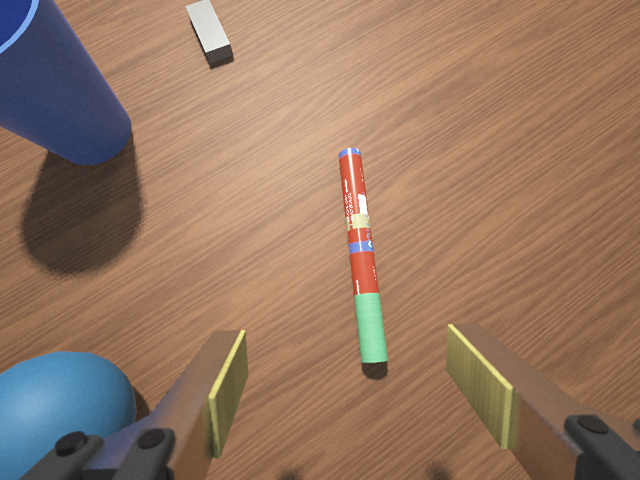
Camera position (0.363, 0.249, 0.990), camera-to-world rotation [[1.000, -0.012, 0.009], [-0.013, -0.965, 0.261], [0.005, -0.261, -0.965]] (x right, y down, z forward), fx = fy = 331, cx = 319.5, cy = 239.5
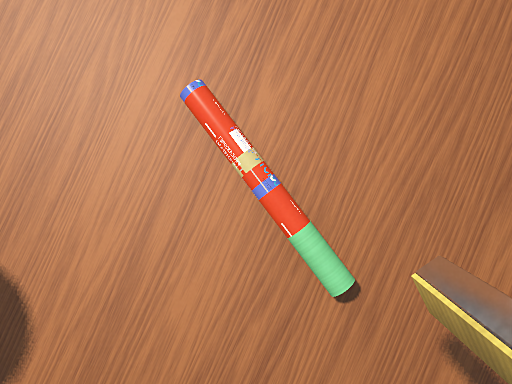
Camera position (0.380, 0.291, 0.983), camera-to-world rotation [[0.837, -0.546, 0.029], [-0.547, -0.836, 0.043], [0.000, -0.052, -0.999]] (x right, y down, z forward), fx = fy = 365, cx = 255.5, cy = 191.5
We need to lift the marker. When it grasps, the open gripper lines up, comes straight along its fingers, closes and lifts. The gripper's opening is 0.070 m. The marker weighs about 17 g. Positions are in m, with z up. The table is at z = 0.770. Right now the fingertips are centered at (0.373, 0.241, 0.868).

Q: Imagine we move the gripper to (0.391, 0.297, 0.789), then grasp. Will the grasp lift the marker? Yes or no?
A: No

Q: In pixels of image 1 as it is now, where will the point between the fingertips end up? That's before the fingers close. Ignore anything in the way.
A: (361, 248)

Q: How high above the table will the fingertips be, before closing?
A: 0.019 m
